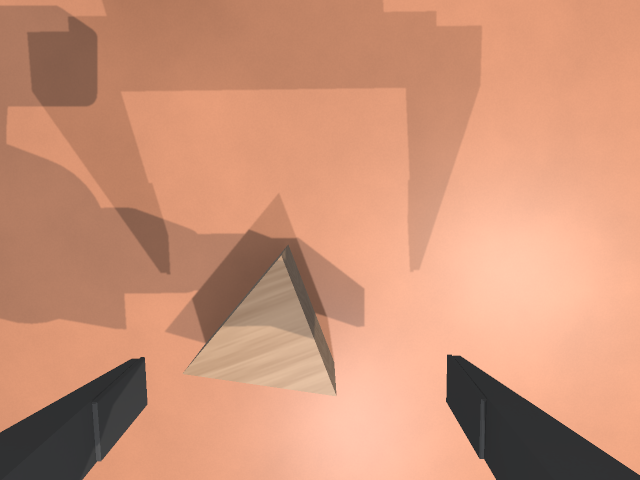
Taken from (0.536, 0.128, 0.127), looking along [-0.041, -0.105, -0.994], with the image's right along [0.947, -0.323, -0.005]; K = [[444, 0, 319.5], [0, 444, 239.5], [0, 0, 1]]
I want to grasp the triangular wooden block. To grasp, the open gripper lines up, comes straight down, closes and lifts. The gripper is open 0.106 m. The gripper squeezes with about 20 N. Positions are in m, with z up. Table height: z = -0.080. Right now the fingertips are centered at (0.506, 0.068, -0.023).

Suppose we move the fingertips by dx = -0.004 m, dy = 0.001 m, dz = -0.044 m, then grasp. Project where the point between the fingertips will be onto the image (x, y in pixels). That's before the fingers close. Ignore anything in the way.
(293, 337)

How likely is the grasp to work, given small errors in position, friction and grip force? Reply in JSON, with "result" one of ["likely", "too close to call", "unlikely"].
{"result": "too close to call"}

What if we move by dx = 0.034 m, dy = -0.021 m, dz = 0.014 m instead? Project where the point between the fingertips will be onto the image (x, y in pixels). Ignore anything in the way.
(412, 424)

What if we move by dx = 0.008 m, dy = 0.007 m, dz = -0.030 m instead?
(313, 327)

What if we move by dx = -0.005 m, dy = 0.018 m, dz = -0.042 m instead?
(277, 305)

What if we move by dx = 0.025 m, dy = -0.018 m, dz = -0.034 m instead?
(369, 365)

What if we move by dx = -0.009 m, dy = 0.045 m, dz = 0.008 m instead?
(223, 271)

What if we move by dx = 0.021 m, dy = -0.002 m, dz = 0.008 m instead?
(356, 374)

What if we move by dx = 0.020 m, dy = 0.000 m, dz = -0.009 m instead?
(349, 352)

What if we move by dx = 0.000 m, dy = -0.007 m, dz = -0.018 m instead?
(304, 374)
